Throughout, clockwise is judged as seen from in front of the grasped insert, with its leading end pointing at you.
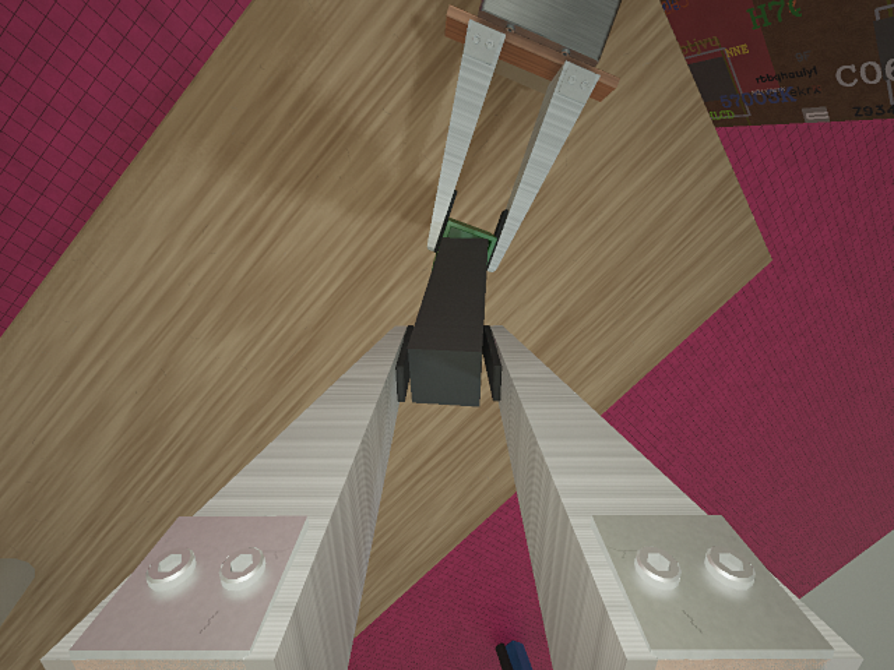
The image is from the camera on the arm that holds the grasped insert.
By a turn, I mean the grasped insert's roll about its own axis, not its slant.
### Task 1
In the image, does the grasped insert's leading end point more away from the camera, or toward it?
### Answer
away
